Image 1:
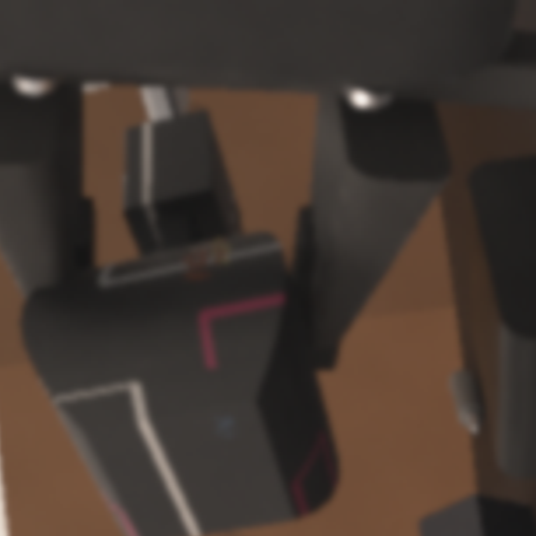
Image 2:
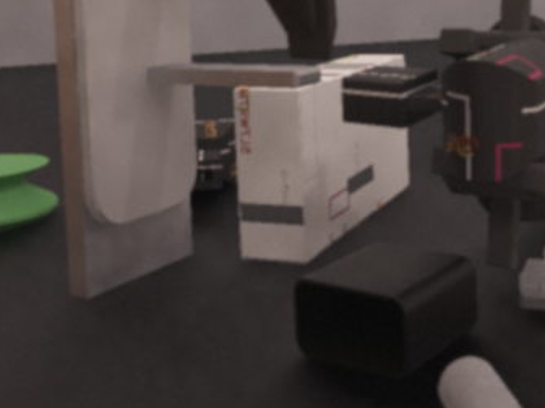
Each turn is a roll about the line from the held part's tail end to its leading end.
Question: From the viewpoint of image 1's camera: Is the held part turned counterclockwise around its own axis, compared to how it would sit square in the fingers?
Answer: Yes
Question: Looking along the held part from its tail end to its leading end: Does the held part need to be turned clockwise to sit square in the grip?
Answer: Yes
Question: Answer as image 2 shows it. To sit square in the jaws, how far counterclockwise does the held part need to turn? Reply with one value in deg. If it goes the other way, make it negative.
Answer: -17
